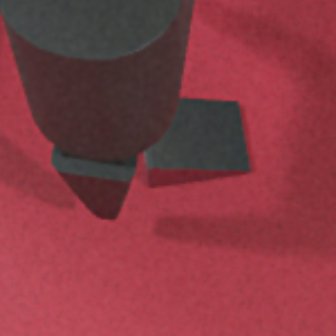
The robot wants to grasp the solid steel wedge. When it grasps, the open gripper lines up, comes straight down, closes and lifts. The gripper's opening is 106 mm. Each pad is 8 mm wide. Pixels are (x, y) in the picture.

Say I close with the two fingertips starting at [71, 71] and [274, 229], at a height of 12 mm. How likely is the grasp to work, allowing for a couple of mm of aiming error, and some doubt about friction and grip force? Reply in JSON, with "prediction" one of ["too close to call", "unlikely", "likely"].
{"prediction": "unlikely"}
